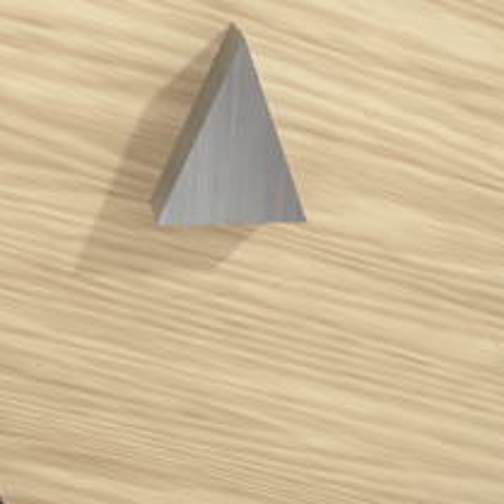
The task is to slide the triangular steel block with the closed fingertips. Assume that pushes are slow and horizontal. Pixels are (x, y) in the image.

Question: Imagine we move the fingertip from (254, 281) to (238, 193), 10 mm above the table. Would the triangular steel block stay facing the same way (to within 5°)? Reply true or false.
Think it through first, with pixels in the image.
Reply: In the image, it goes mostly up.
The center of mass is at (229, 153).
The push's line passes through the center of mass.
Pushing up, through the center of mass, slides it with almost no turn.
Answer: true
